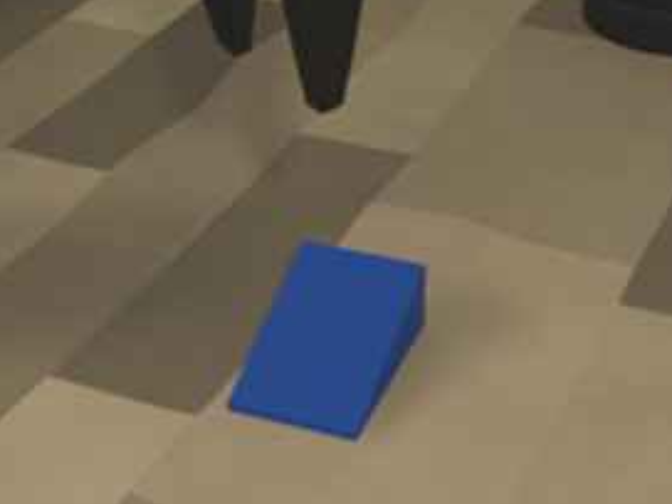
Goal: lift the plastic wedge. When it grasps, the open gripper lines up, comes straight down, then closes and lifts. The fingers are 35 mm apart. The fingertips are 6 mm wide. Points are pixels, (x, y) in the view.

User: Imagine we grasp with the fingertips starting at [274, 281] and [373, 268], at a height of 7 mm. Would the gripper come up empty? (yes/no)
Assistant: yes
